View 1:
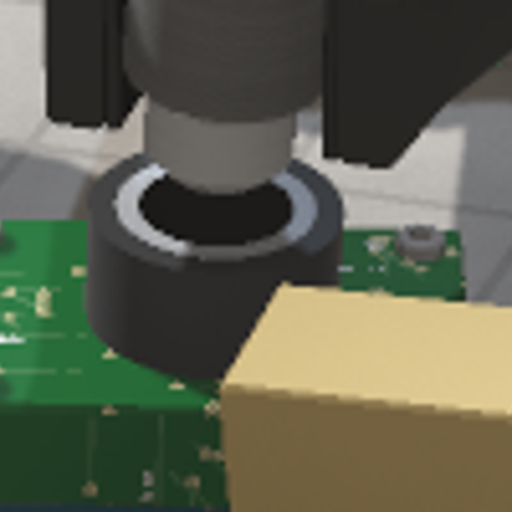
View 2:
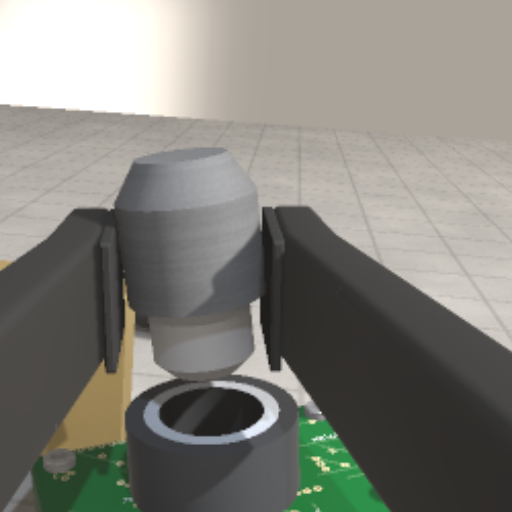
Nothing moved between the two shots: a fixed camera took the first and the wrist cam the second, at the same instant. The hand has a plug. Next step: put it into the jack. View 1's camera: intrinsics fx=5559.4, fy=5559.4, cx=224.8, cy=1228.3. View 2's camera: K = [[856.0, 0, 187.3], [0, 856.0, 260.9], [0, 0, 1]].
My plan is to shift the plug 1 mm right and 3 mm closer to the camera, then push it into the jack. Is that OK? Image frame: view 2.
Not yet. Swing the plug's tail end 3.7° right and 2.5° closer to the camera, pivoting on its tip. Then make that move, and push it straight in.
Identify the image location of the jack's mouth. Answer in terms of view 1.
[216, 206]
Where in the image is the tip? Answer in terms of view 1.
[216, 164]
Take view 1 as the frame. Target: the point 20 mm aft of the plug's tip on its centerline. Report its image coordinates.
[230, 22]
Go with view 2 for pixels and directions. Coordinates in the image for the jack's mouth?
[211, 410]
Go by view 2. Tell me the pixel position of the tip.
[205, 366]
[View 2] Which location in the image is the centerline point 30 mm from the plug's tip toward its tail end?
[186, 207]
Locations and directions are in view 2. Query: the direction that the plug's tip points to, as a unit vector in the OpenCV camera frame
[0.12, 0.96, 0.25]
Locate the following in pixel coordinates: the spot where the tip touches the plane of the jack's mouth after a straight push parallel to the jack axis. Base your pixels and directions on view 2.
[207, 403]
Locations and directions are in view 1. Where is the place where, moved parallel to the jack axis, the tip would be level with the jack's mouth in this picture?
[214, 218]
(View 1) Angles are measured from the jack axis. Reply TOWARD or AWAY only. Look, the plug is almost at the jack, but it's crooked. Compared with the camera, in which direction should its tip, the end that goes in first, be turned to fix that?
TOWARD
